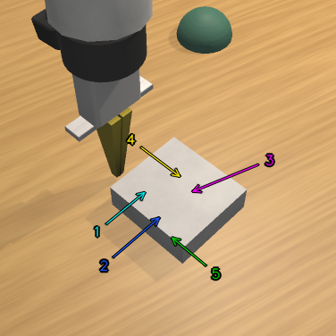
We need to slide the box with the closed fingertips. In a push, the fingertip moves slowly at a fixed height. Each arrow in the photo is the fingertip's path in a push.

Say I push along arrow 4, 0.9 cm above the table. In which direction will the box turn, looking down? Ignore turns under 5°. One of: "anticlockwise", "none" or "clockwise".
clockwise
